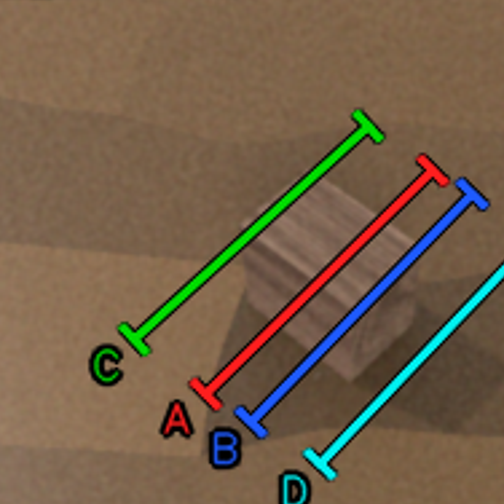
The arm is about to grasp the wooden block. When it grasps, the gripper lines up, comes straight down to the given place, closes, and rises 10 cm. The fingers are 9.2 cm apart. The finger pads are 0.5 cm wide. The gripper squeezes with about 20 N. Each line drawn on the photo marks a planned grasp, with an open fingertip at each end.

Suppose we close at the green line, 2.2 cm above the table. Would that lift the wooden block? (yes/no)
no
